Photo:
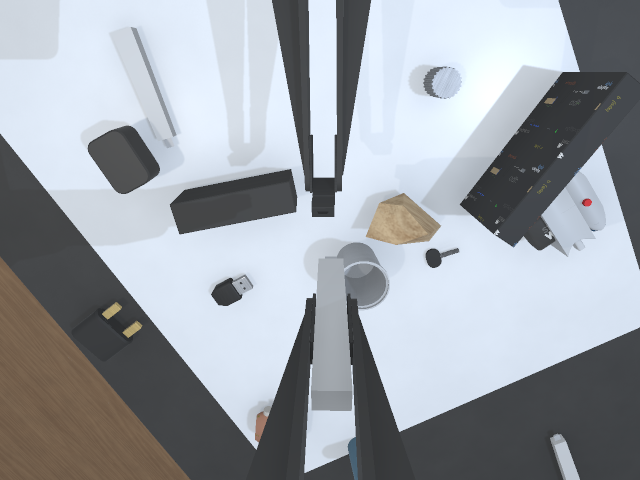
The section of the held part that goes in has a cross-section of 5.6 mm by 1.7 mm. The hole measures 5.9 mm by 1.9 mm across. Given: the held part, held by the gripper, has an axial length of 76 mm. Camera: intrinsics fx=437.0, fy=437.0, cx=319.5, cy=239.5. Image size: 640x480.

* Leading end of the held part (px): (330, 257)
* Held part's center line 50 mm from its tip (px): (331, 339)
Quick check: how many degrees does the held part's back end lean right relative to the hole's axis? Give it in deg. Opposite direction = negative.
1
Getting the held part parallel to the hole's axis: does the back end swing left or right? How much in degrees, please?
Left, 1°
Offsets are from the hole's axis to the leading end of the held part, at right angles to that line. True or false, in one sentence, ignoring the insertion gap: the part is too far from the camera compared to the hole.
True, it is too far from the camera.
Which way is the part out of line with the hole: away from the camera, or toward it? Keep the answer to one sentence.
It is out of line away from the camera.
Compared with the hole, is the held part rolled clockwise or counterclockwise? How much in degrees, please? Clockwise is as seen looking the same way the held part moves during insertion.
Can't tell exactly from this view: probably between 15° clockwise and 15° counterclockwise. I'd look again from closer, or from another side.
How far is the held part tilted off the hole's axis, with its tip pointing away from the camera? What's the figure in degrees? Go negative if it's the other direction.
15
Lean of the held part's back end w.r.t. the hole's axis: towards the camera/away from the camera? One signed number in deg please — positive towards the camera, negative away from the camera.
15
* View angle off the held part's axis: 37°
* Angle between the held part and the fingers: 6°
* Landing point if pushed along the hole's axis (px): (332, 218)
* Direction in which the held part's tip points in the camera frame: [0.02, -0.56, 0.83]
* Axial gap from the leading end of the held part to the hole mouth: 25 mm
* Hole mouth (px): (322, 212)
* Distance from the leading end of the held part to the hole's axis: 6 mm
